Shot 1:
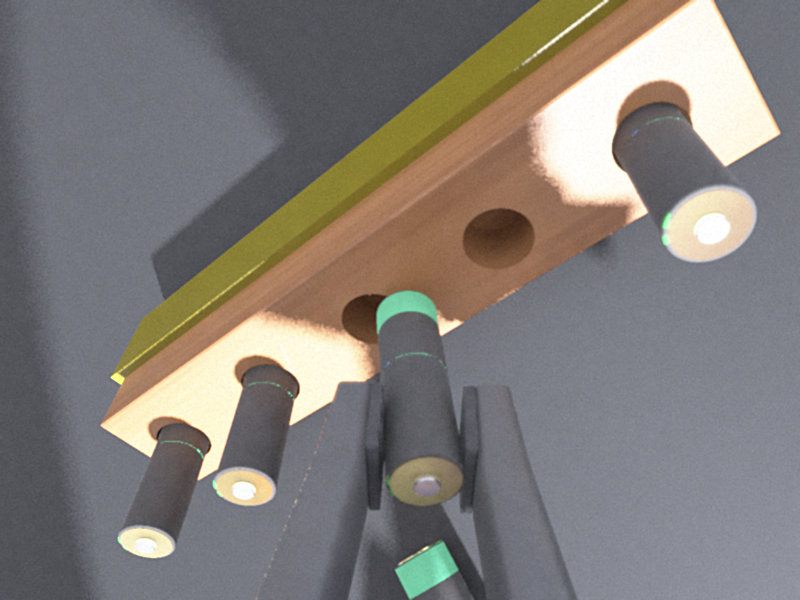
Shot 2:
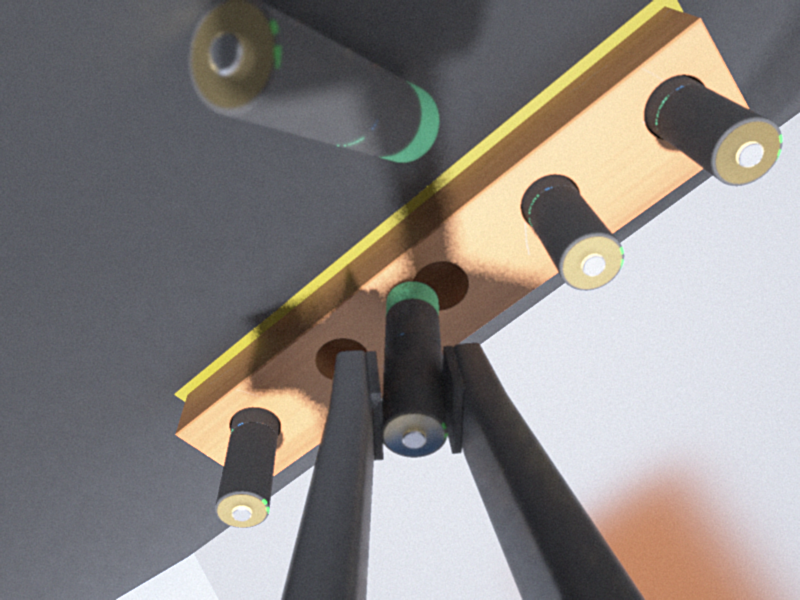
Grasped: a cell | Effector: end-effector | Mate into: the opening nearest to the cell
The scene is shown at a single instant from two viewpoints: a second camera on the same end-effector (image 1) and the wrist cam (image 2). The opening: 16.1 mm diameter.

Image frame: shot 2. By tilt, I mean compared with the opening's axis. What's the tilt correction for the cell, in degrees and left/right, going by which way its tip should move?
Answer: 5.4° left
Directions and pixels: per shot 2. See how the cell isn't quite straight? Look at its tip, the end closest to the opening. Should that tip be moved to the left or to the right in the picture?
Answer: Left
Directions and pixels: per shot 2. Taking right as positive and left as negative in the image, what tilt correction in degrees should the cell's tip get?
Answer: -5.4°
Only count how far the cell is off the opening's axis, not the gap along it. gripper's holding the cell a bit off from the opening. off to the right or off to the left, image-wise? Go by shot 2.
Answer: to the left
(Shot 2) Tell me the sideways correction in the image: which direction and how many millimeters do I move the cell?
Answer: Right, 8.6 mm
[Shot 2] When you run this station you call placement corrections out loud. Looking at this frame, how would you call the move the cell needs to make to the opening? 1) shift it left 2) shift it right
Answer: 2
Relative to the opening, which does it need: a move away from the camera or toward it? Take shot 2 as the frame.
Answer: toward
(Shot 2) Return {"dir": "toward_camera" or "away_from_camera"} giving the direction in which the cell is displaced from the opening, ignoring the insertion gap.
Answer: {"dir": "away_from_camera"}
